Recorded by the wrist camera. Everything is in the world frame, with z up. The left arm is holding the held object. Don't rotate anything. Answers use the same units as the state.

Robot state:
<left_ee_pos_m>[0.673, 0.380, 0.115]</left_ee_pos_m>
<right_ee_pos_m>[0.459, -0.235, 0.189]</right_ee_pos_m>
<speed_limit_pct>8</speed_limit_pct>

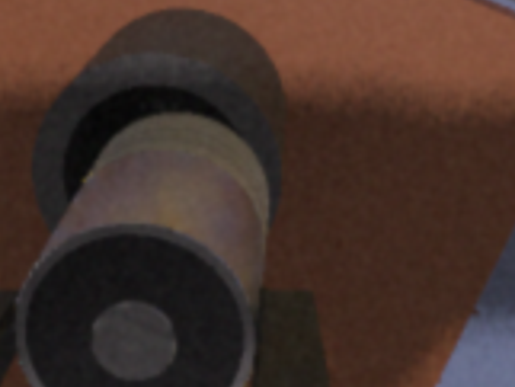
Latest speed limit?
8%
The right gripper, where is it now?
[0.459, -0.235, 0.189]
